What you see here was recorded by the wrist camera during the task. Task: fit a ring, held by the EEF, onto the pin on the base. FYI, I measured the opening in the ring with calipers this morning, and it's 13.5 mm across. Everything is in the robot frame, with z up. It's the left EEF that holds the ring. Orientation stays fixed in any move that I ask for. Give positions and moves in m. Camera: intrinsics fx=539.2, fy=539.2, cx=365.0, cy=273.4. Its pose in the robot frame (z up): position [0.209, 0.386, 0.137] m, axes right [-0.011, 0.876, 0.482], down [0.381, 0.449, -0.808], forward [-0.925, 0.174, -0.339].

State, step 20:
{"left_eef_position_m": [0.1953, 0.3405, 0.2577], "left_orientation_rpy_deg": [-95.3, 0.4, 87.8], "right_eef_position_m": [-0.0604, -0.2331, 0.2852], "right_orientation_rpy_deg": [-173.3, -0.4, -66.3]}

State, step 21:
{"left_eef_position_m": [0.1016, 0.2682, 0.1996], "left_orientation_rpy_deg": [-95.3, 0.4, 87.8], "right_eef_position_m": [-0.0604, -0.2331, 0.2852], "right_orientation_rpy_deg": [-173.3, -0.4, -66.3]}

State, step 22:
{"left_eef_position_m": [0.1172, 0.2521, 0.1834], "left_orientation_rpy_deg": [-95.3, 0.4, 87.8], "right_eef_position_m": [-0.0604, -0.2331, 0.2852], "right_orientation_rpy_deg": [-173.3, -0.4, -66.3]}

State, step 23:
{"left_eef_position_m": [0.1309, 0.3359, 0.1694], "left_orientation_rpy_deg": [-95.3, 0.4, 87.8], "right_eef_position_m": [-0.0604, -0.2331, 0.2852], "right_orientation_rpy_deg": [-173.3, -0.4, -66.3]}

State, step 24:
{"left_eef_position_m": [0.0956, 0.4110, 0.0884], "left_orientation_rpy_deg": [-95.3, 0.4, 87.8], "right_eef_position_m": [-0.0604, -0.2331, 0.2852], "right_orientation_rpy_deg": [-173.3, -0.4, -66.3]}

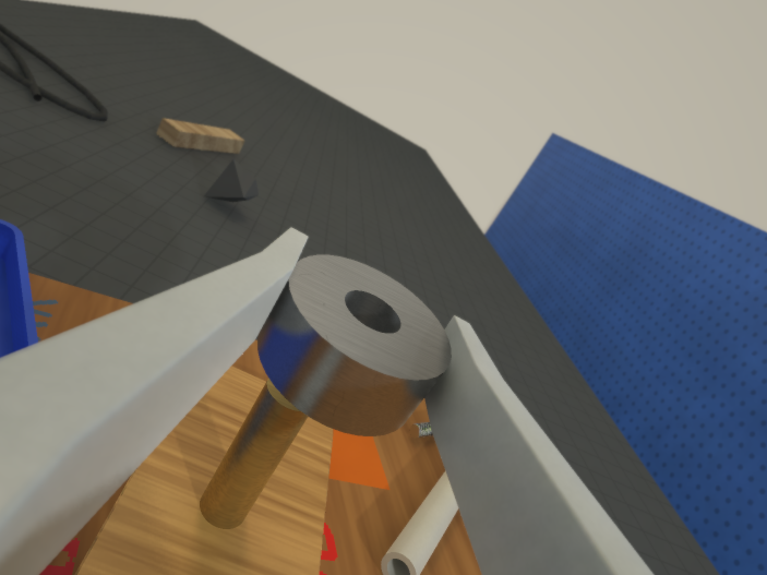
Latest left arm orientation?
[-95.3, 0.4, 87.8]
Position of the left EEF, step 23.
[0.1309, 0.3359, 0.1694]
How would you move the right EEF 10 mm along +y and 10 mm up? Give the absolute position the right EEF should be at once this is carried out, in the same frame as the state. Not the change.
[-0.0604, -0.2231, 0.2952]
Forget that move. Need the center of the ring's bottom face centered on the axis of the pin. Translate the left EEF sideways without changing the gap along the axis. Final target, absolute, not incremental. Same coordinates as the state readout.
[0.0926, 0.4055, 0.0884]
